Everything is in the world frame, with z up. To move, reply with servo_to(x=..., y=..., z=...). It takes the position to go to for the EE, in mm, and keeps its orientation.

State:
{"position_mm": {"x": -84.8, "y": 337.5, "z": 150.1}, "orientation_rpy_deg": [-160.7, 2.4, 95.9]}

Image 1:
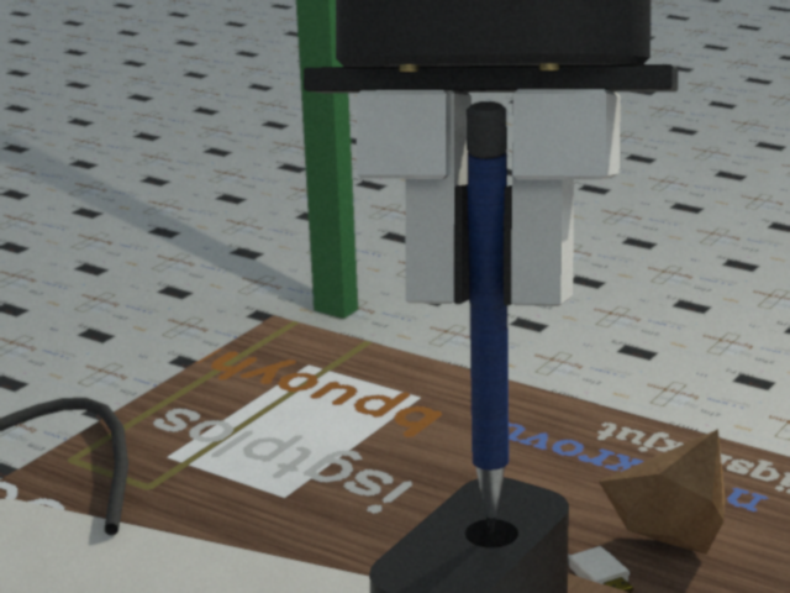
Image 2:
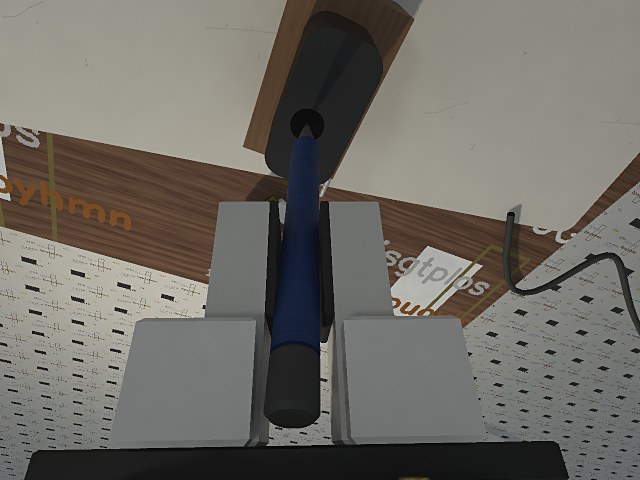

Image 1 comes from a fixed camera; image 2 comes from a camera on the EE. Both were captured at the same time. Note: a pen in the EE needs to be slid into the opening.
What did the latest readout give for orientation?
[-160.7, 2.4, 95.9]
